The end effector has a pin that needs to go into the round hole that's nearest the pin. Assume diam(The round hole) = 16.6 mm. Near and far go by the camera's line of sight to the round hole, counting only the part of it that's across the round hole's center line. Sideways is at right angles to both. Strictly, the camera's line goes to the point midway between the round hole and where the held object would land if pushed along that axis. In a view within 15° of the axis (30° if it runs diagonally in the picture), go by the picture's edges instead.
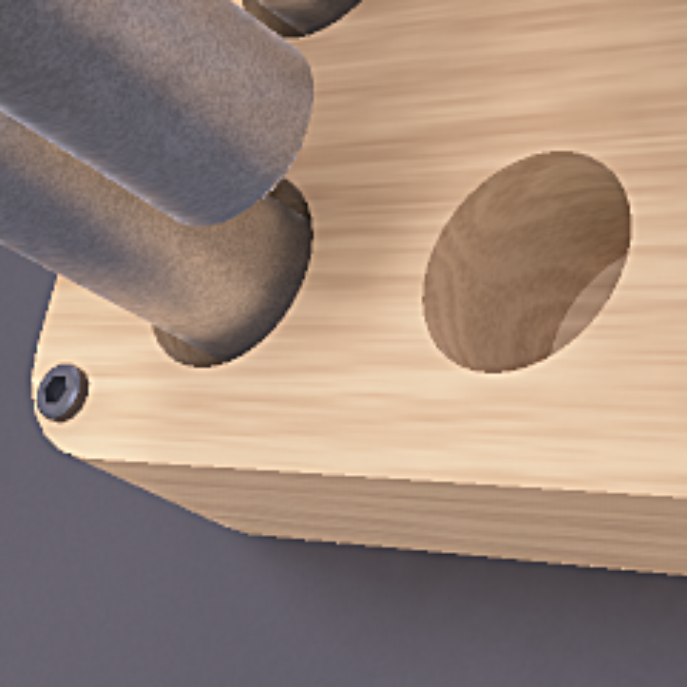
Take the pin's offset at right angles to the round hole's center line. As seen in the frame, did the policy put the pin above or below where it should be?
Below
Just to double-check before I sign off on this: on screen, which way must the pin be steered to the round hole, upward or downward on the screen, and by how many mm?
Upward, 3.2 mm
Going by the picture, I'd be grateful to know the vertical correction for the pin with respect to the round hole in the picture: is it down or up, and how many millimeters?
Up, 3.2 mm
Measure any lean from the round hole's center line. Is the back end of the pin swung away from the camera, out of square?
Yes
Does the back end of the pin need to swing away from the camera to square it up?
No
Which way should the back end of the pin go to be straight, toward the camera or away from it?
Toward the camera, by 2°.
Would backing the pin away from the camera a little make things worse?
Yes
